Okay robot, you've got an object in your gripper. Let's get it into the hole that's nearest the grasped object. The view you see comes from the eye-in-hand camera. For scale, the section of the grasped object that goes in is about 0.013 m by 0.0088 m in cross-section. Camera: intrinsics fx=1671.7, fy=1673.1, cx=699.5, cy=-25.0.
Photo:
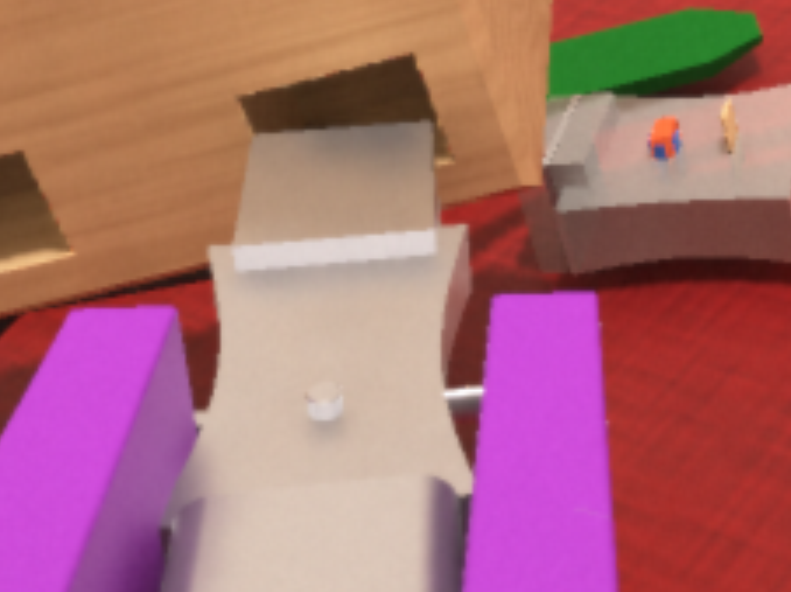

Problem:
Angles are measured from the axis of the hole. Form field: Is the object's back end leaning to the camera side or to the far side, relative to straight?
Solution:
The back end leans 3° to the camera side.
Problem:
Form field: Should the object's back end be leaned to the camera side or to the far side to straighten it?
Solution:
The back end should be leaned 3° to the far side.
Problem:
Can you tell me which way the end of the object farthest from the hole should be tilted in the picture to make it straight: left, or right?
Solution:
Left
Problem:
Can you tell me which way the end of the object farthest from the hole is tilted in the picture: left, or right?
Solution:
Right
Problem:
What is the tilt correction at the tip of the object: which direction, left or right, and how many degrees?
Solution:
Right, 5°
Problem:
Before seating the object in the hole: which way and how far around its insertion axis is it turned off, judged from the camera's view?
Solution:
clockwise 14°
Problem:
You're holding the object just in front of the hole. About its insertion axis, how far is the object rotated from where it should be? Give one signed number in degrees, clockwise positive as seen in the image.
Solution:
+14°
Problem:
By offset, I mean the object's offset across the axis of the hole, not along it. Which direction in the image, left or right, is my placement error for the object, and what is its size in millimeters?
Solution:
Right, 1.1 mm
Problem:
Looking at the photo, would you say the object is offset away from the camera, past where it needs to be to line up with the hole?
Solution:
Yes
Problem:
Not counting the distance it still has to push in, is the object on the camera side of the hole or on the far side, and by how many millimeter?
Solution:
On the far side, 1.5 mm.
